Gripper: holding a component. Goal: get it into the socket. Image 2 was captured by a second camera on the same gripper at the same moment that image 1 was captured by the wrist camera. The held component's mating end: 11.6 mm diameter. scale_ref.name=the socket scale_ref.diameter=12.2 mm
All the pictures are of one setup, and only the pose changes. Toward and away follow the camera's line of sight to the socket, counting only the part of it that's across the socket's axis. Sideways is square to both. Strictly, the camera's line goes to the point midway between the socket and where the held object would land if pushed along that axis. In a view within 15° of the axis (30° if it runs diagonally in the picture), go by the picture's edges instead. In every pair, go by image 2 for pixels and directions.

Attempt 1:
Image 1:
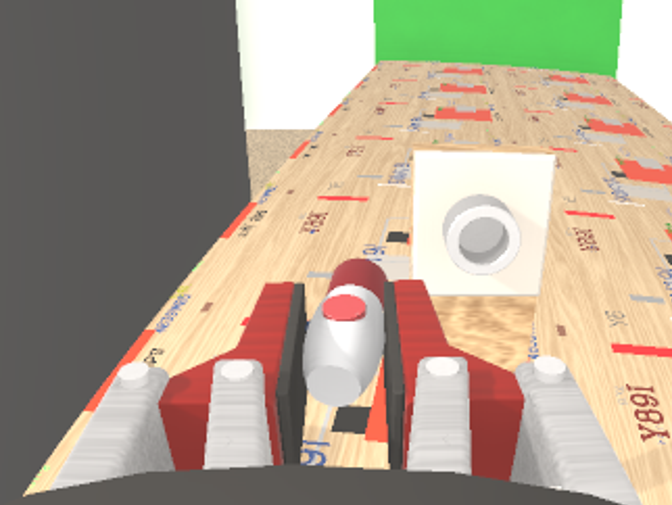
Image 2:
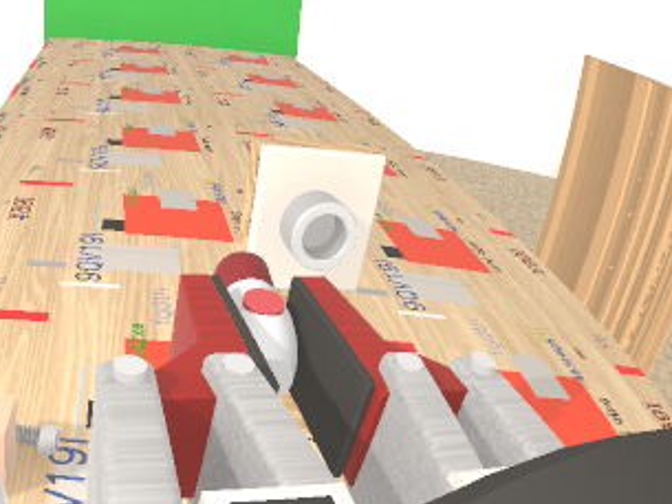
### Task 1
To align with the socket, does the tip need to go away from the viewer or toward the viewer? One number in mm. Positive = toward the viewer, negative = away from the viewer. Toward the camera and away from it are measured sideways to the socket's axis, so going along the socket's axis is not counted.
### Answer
-21.6

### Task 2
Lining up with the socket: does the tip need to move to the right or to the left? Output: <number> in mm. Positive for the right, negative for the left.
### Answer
20.2

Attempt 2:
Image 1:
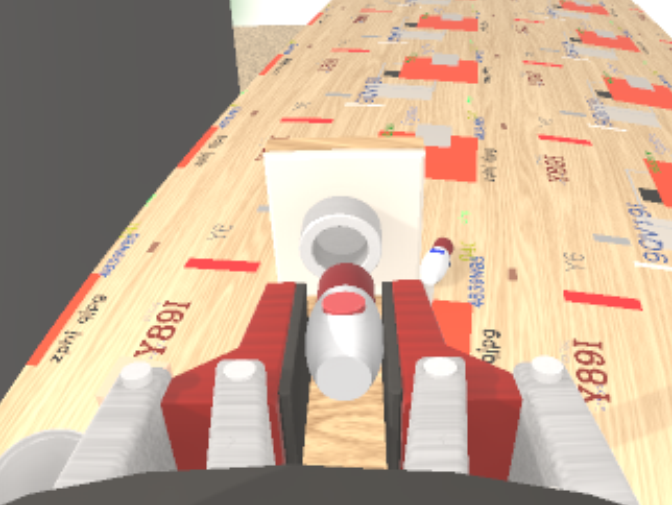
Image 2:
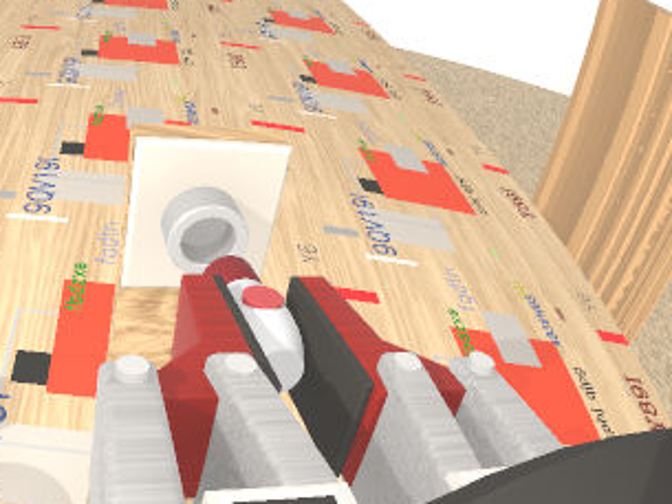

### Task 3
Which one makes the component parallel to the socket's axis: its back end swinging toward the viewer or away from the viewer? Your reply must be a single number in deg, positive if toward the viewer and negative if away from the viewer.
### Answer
-8

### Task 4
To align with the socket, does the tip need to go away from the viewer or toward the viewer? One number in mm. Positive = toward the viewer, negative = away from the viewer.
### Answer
2.0

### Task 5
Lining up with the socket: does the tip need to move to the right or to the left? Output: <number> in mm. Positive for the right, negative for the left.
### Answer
-0.7

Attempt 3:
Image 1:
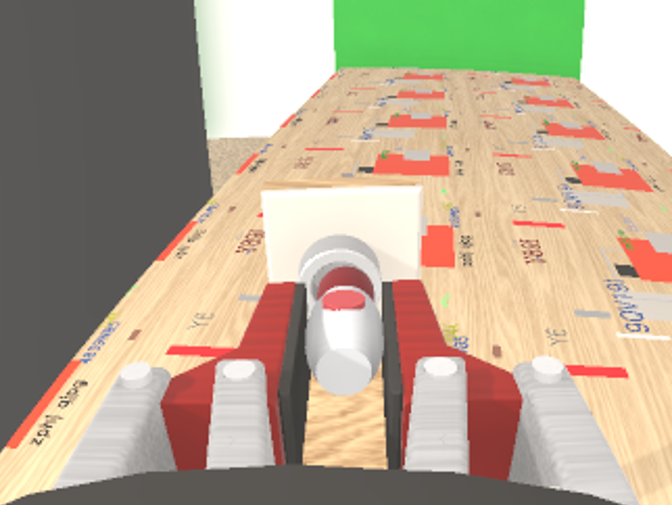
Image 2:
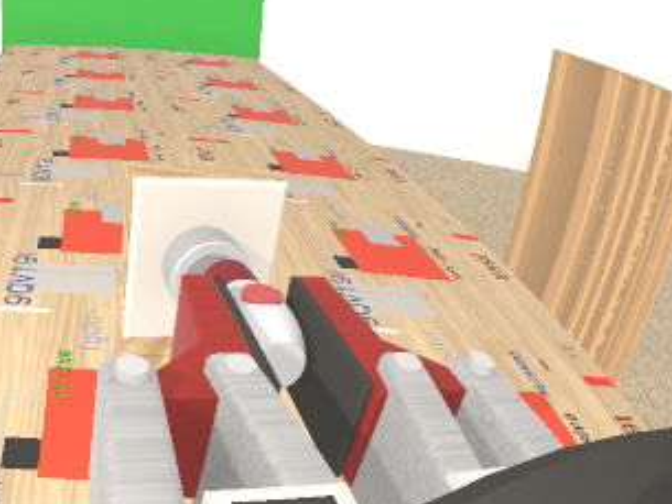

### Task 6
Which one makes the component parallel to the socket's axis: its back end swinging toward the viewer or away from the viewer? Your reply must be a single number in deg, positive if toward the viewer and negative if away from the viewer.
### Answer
-4

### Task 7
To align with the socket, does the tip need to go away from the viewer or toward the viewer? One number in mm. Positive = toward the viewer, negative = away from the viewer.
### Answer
-0.6

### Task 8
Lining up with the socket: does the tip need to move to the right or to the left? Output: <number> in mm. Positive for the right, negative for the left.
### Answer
-2.0

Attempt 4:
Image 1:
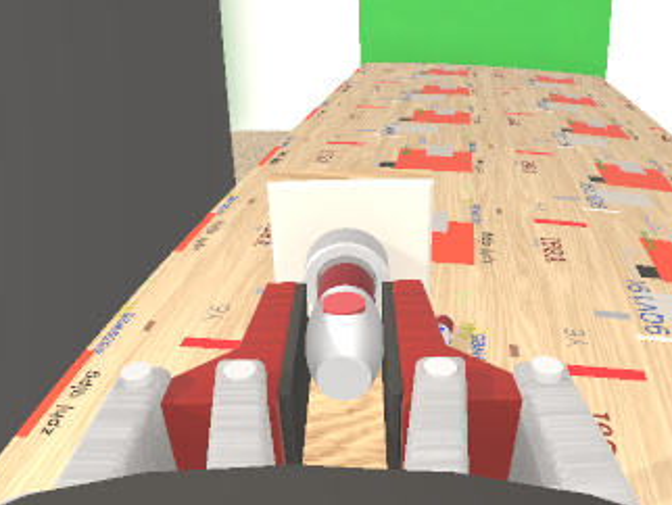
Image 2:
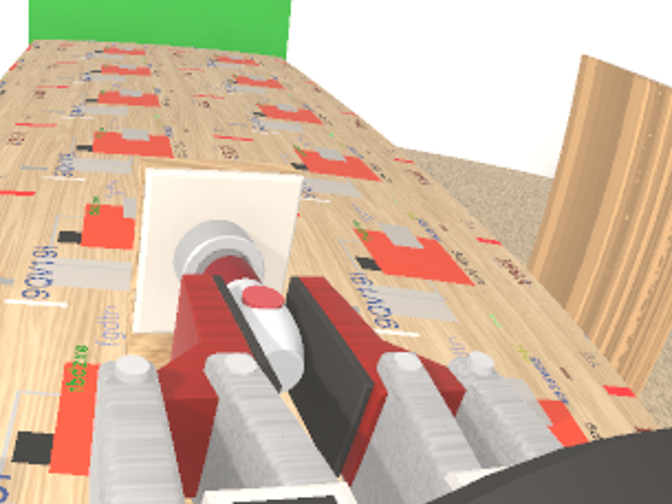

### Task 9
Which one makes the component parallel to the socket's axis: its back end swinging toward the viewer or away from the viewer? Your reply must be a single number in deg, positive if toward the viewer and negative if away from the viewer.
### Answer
0

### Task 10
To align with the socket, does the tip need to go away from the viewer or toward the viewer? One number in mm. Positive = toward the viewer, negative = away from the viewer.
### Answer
-0.1

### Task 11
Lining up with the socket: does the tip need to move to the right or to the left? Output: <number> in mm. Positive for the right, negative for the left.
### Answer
0.0

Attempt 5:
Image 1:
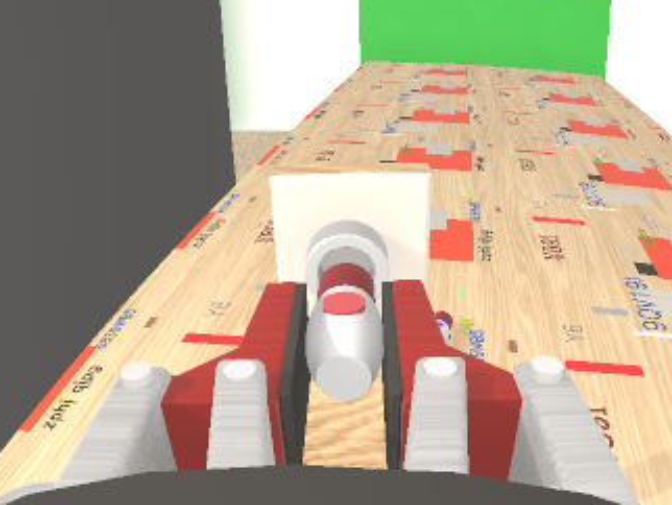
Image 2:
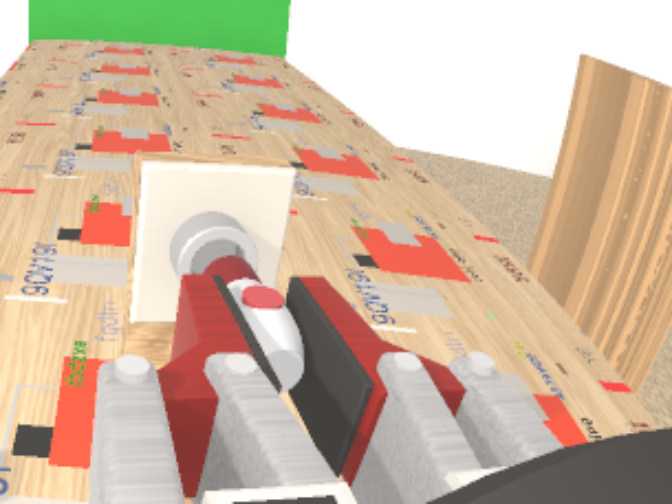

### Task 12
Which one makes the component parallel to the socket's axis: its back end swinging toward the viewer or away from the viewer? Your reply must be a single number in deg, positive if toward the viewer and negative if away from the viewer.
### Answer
0

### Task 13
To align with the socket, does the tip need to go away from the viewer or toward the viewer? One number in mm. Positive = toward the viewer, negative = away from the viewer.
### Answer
0.0

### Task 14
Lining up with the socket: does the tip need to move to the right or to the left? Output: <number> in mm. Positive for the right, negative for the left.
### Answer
0.0

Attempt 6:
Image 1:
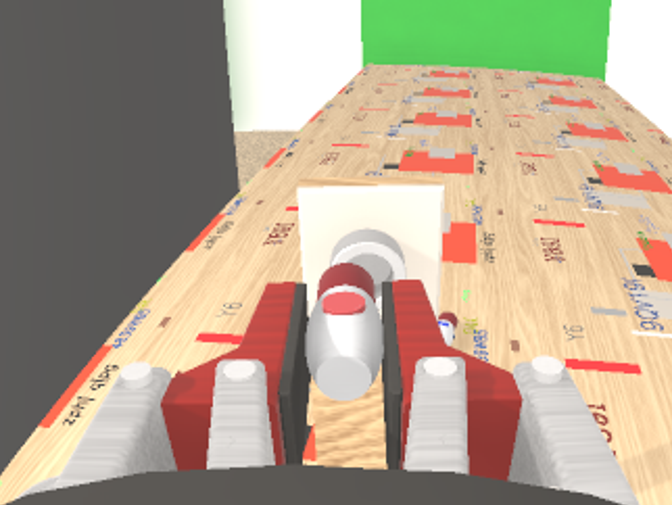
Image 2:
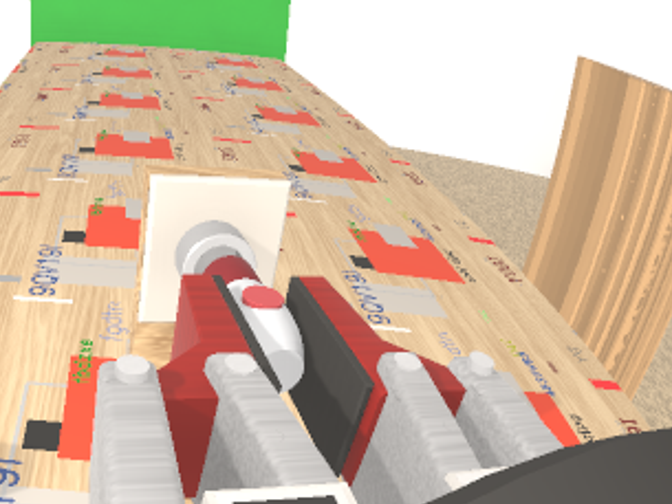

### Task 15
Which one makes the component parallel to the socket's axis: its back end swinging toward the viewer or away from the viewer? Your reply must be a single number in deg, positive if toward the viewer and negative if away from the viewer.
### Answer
0

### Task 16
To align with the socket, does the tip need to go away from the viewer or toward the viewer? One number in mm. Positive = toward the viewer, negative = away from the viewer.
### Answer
-8.2
